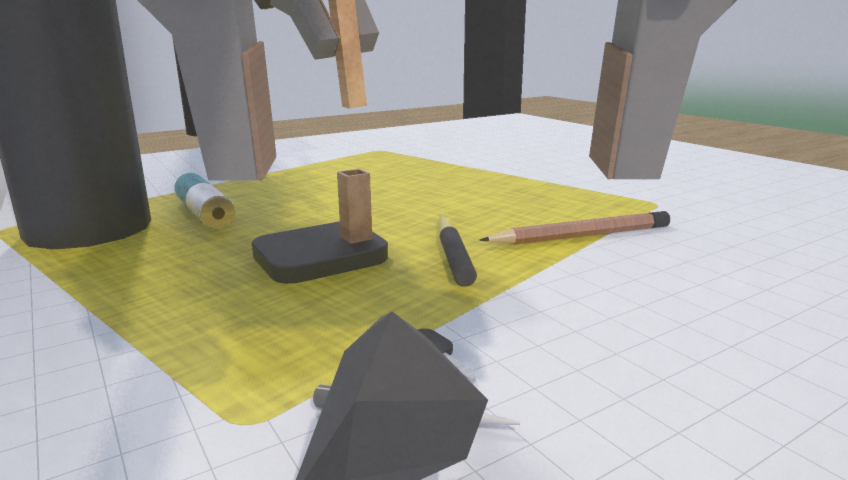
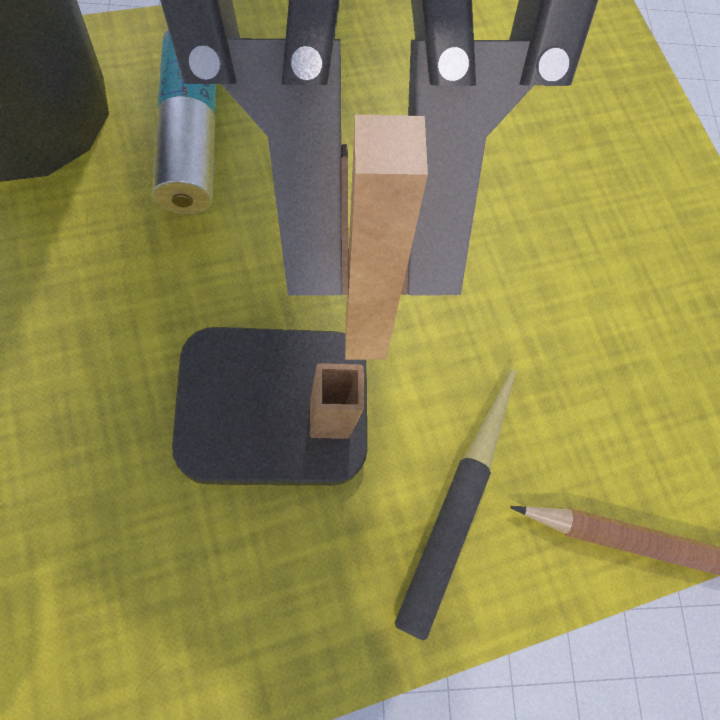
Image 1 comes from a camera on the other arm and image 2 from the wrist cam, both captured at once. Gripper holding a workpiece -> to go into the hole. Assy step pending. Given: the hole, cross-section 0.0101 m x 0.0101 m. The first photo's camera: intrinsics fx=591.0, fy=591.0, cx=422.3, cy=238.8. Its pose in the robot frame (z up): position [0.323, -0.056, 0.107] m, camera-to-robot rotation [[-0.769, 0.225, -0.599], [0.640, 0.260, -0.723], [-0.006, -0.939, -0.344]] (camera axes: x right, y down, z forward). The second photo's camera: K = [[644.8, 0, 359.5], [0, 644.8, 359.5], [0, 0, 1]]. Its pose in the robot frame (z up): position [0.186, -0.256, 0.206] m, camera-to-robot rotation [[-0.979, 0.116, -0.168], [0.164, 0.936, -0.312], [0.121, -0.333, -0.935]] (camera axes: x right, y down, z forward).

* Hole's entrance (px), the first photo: (353, 172)
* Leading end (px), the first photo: (354, 106)
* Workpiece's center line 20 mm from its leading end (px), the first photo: (349, 64)
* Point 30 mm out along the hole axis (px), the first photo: (350, 112)
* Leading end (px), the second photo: (365, 340)
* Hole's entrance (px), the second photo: (340, 386)
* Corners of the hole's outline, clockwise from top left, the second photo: (322, 368), (358, 369), (358, 404), (321, 403)
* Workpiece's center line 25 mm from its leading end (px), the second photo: (371, 292)
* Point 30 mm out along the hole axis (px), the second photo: (351, 348)
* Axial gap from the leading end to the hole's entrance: 32.8 mm
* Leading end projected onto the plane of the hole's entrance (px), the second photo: (350, 383)
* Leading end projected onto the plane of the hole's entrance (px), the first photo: (357, 171)
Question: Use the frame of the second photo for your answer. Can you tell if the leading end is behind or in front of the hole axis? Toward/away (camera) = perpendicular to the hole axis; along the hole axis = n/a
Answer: Behind
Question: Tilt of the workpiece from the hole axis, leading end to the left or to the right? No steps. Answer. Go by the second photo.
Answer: Right
